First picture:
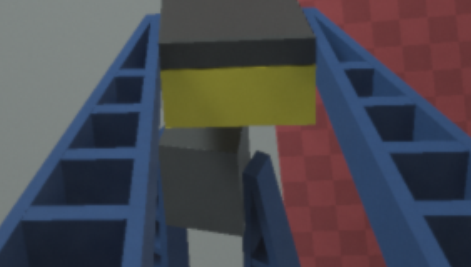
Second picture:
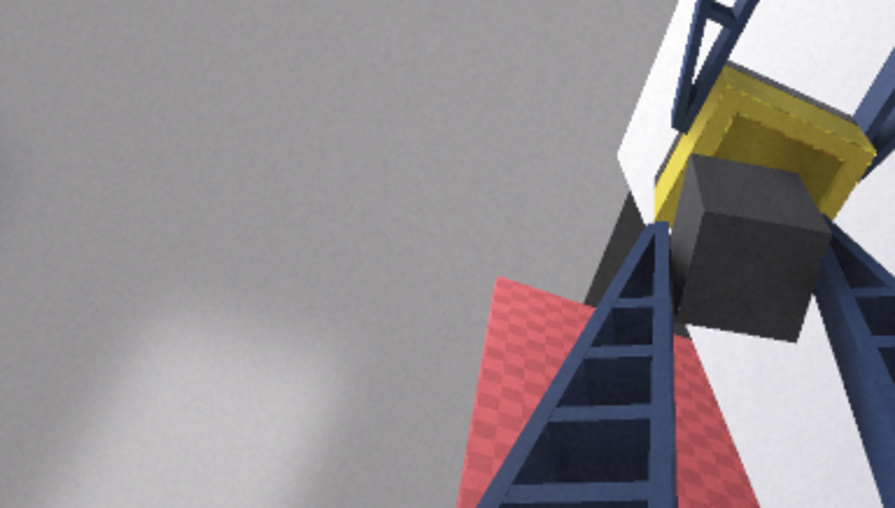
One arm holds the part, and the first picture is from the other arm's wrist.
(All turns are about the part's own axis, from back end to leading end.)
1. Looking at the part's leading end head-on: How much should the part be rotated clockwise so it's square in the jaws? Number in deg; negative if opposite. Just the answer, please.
16

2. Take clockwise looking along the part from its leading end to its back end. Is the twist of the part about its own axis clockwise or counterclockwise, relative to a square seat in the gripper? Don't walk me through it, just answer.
Counterclockwise
